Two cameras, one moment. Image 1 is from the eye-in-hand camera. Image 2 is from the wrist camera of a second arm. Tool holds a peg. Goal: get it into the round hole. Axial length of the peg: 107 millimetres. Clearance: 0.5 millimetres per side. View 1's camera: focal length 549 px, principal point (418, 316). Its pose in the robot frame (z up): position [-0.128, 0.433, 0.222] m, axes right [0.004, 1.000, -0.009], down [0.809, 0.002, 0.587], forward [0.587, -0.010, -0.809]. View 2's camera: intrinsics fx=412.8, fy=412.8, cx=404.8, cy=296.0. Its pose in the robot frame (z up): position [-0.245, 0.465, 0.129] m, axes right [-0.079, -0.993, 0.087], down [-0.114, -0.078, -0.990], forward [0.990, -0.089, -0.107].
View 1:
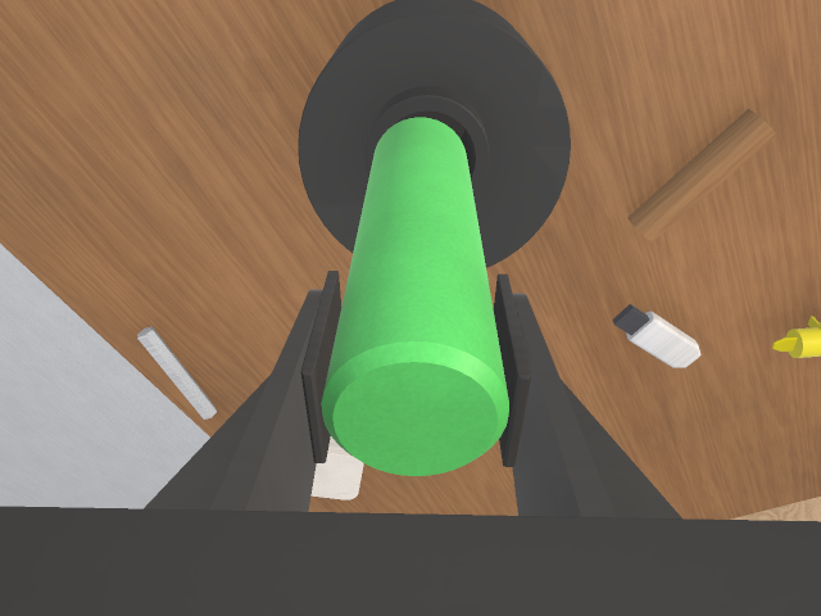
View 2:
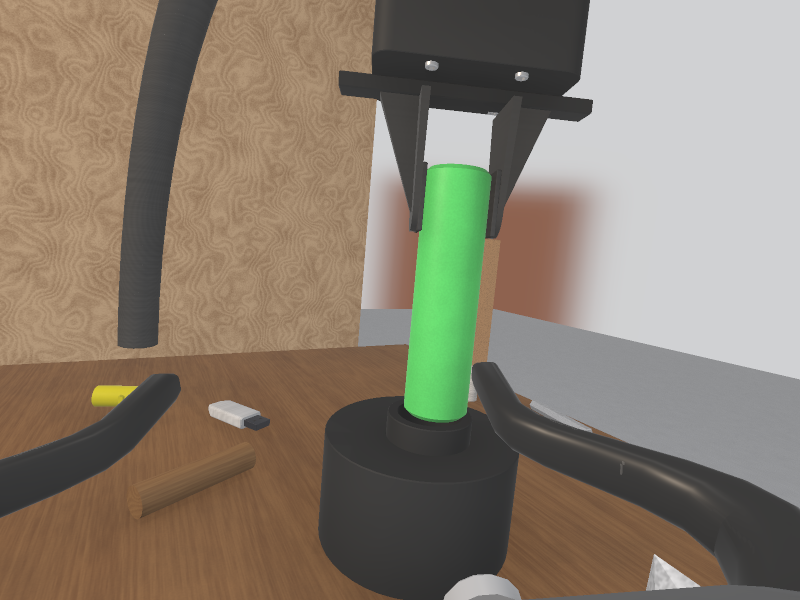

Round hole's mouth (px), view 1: (427, 160)
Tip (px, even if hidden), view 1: (420, 162)
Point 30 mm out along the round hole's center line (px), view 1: (427, 201)
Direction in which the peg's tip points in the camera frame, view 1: [0.01, -0.59, 0.81]
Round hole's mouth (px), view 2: (429, 412)
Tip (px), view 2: (434, 411)
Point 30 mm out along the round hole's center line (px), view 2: (436, 347)
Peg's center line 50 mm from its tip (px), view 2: (445, 302)
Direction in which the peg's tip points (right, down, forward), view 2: [-0.09, 0.99, 0.10]
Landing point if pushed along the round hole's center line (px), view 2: (434, 412)
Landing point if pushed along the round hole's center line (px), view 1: (420, 162)

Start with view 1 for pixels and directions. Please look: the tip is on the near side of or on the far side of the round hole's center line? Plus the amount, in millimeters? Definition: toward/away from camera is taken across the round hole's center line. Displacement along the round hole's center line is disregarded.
Far side, 0.5 mm

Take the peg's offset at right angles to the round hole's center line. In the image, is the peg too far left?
Yes

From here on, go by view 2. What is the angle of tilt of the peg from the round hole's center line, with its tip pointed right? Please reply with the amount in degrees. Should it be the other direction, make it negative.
0
